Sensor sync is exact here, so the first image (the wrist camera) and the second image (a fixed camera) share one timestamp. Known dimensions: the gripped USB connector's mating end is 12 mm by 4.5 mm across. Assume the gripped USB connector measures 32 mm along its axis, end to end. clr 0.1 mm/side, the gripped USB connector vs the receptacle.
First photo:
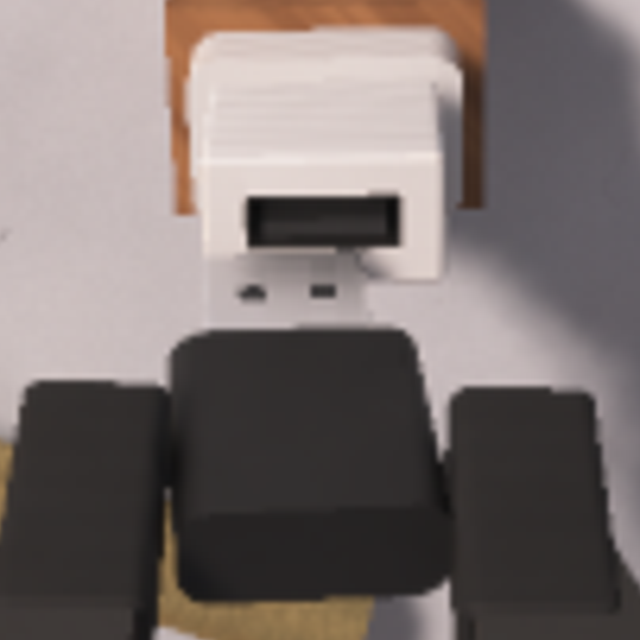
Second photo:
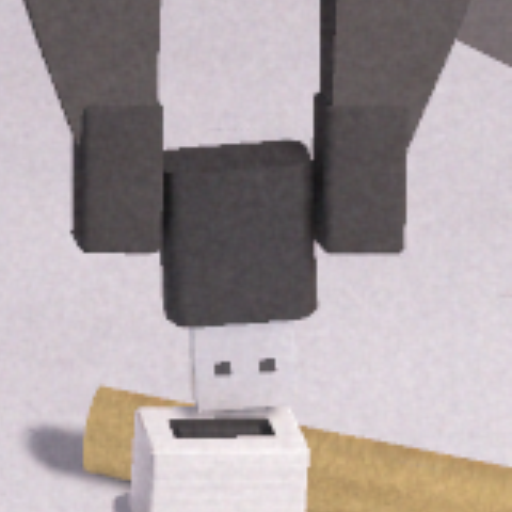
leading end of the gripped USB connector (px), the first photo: (281, 277)
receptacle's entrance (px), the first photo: (324, 222)
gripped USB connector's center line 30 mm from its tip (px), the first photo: (312, 530)
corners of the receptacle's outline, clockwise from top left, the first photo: (243, 197), (402, 194), (403, 248), (246, 251)
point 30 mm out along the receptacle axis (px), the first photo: (317, 466)
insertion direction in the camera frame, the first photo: [0.01, -0.32, 0.95]
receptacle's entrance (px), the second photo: (221, 428)
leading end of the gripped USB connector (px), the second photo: (244, 400)
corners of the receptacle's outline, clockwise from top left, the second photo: (166, 418), (268, 417), (277, 437), (174, 438)
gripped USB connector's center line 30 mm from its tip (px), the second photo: (234, 175)
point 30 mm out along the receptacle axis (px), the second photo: (236, 200)
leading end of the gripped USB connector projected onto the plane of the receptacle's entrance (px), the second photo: (243, 412)
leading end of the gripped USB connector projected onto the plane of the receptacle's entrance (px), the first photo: (282, 265)

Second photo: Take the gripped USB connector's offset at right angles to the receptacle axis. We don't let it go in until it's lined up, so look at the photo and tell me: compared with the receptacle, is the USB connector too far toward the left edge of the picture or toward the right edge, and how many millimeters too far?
Toward the right edge, 2.4 mm

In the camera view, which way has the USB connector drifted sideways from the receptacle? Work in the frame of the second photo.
To the right

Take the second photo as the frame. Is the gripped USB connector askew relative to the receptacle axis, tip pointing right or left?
right

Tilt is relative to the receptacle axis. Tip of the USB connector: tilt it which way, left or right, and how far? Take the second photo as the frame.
6° to the left

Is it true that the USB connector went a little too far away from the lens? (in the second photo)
Yes

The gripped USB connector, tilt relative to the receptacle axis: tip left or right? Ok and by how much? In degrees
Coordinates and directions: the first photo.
left, 6°

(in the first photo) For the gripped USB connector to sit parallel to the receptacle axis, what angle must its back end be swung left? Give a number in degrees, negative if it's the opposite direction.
6
